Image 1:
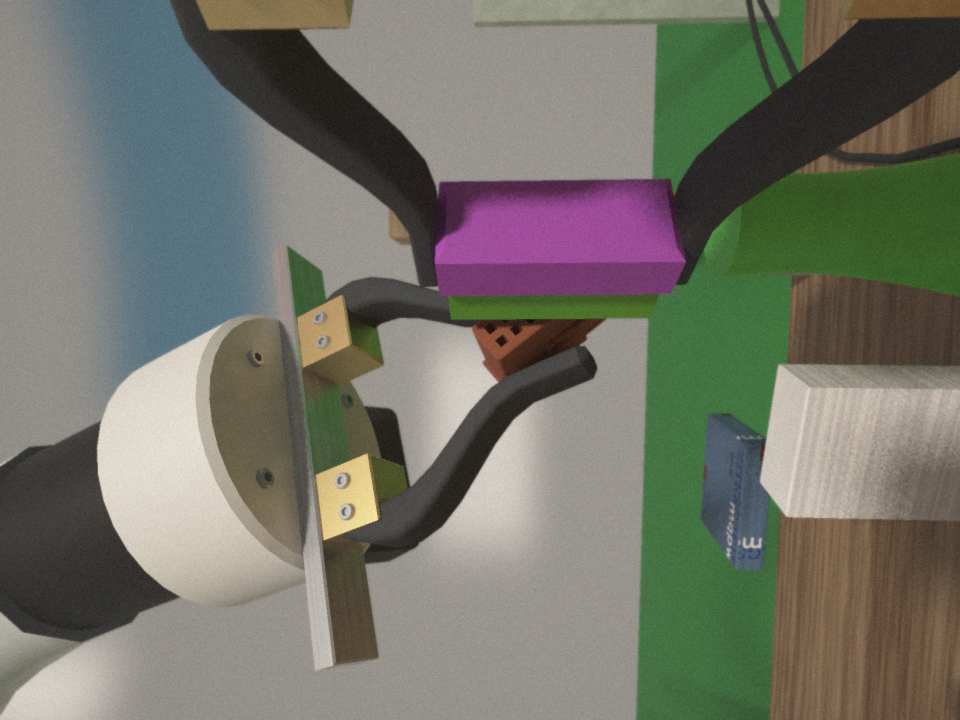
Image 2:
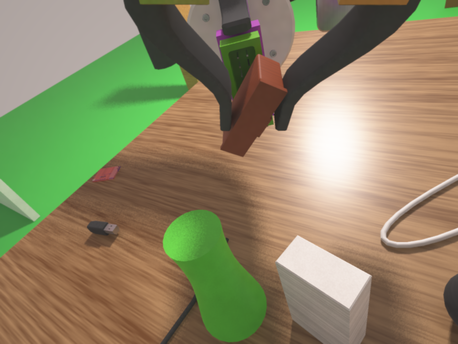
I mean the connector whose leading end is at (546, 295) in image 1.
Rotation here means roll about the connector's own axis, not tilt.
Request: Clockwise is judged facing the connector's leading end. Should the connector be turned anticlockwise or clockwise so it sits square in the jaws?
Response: Clockwise
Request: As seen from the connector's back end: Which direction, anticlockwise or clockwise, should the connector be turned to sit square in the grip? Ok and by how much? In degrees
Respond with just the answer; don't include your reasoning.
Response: 23° anticlockwise
